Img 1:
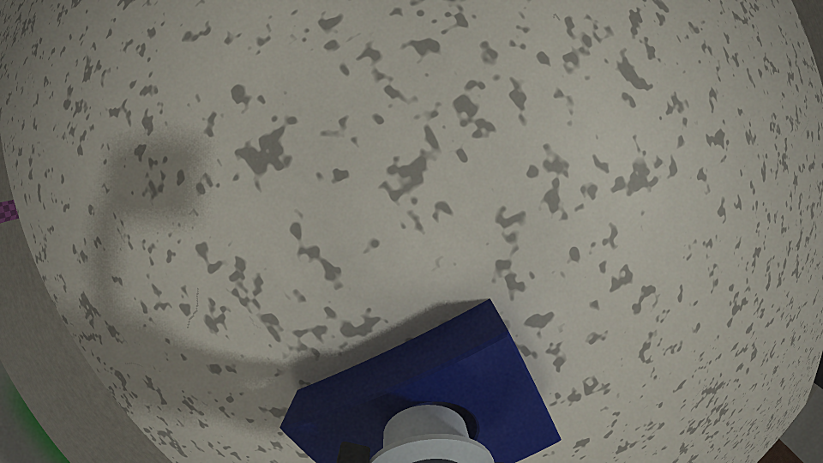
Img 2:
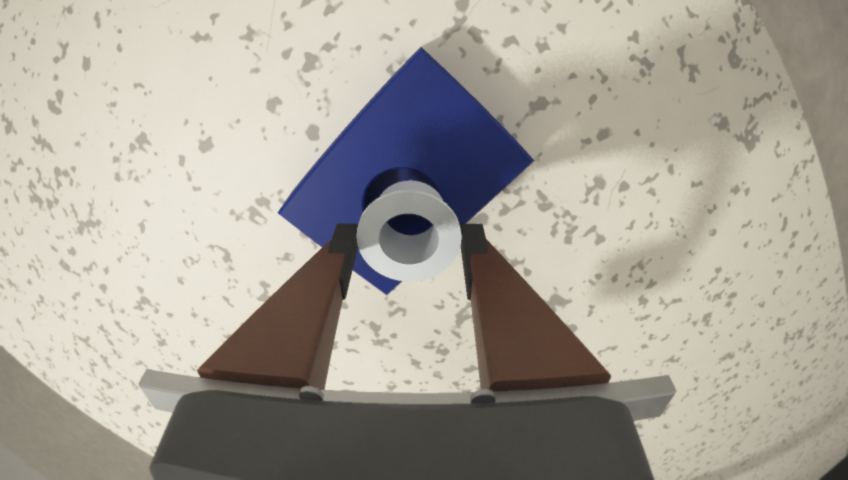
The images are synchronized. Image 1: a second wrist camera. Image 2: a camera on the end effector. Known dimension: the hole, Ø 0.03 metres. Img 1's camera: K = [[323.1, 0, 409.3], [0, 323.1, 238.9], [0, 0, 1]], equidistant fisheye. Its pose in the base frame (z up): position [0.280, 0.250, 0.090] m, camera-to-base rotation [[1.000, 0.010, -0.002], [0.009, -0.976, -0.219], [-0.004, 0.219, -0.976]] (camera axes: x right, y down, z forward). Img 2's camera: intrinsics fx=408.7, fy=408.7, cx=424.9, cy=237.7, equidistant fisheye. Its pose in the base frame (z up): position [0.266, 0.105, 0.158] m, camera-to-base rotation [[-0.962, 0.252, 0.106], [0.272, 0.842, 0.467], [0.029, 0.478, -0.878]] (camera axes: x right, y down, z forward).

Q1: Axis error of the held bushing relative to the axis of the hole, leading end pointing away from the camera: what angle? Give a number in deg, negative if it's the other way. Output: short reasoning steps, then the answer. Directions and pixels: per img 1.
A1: If it were straight, the held bushing would be seen about 47° from end-on
It's seen about 45° from end-on
Its tail end leans 47 - 45 = 2° towards the camera, so its leading end points away from the camera
Answer: 2

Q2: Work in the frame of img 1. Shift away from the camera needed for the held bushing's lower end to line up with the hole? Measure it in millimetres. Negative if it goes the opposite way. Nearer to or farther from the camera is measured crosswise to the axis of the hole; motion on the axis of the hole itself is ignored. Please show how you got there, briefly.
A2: Img 1: leading end at [425, 435], hole at [433, 434]
Img 2: leading end at [410, 212], hole at [401, 205]
Let g be the gap along the axis, d the offset away from img 1's camera, and s the offset to the right in img 1
s ≈ -2.6 mm
In img 1 it looks 0.0 mm out along the axis: 0.74 g + 0.68 d + 0.01 s = 0.0
In img 2 it looks 2.6 mm out along the axis: 0.41 g - 0.83 d + 0.39 s = 2.6
Solving: g = 2.8 mm, d = -3.0 mm
Answer: 3.0

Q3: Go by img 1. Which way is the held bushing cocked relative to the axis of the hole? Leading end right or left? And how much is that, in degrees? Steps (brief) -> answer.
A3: Leading end at [425, 435]
10 mm back along its center line: [427, 457]
If it were straight, that would be at [426, 458]
The difference has a component of 1.6 px right
At about 3.34 px/mm, that's 1.6 / 3.34 = 0.5 mm
Its tail end leans asin(0.5 / 10) = 3° that way, so its leading end points left
Answer: 3° left

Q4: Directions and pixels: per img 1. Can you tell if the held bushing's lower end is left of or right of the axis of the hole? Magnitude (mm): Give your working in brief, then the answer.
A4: Leading end at [425, 435], hole at [433, 434]
Gap along the axis ≈ 2.8 mm
Pushed straight in, it lands at [425, 429]
Its miss has a component of 7.8 px left
Scale that way ≈ 3.01 px/mm
Offset = 7.8 / 3.01 = 2.6 mm
Answer: 2.6 mm left
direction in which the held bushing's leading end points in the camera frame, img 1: [-0.04, -0.17, 0.98]
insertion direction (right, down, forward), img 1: [0.00, -0.22, 0.98]
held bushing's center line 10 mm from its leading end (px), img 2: [409, 225]
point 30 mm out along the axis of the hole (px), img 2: [399, 242]
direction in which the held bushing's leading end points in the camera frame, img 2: [0.00, -0.53, 0.85]
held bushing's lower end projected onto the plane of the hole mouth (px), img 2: [410, 209]
